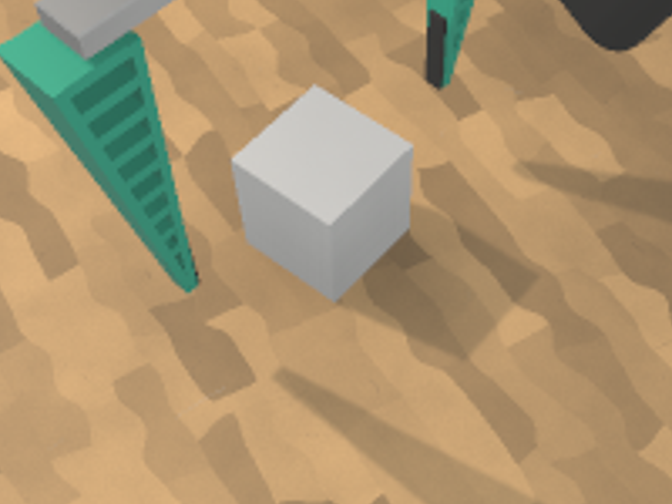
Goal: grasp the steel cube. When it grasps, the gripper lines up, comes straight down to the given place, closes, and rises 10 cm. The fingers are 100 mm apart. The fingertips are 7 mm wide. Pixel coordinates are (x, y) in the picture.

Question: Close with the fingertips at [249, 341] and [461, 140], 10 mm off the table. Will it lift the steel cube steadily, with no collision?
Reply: Yes.
